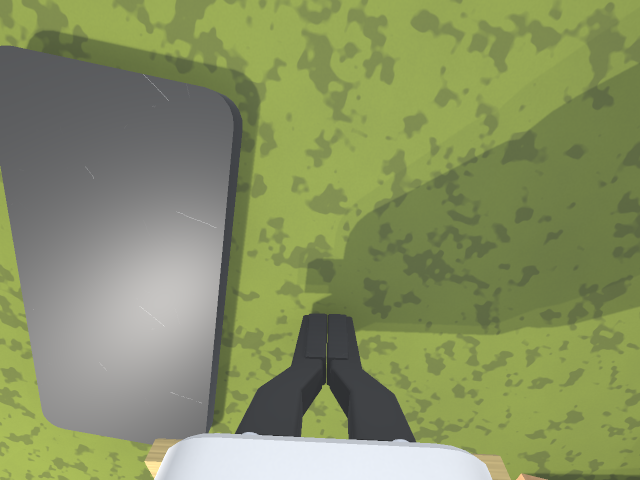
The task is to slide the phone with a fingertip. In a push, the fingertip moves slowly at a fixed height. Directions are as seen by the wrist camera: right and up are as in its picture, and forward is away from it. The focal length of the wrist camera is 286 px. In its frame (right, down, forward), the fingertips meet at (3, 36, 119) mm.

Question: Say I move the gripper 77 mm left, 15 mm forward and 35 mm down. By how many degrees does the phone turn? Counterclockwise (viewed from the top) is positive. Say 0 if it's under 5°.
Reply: -21

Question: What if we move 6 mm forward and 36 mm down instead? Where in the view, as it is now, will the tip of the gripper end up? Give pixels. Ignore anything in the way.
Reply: (326, 405)
